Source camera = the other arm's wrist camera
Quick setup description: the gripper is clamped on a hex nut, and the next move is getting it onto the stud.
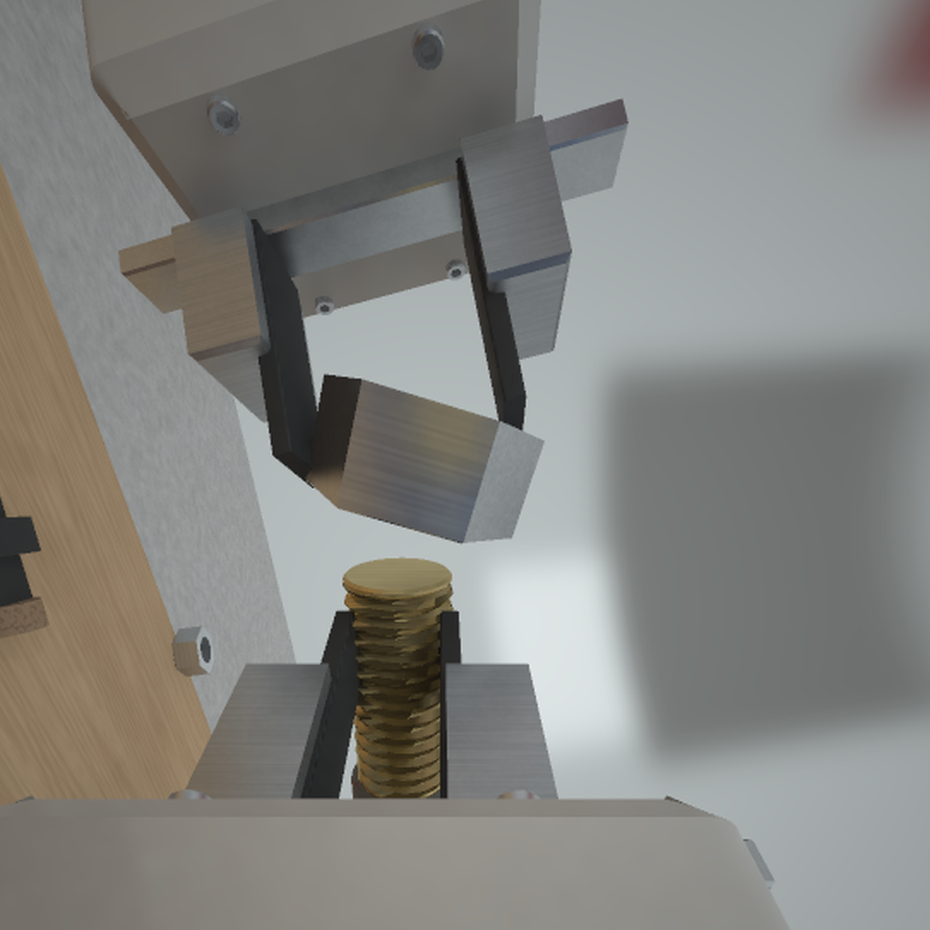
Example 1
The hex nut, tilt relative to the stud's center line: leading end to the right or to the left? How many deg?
left, 16°

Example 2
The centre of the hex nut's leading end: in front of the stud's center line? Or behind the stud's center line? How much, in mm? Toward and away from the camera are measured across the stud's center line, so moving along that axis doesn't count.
behind, 3.0 mm

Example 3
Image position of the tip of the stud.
(397, 572)

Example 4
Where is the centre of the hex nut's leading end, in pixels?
(409, 510)

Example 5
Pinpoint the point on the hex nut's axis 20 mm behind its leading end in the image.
(435, 410)

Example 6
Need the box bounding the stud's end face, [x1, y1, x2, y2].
[345, 557, 448, 589]

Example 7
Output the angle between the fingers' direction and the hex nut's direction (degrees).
36°

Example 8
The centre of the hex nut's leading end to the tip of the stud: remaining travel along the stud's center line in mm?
12.4 mm

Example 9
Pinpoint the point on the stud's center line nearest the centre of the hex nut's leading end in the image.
(395, 513)

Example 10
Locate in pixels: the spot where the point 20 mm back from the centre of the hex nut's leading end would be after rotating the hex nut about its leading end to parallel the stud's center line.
(407, 405)

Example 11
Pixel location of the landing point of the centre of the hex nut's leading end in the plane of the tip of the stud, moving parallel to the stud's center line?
(411, 567)
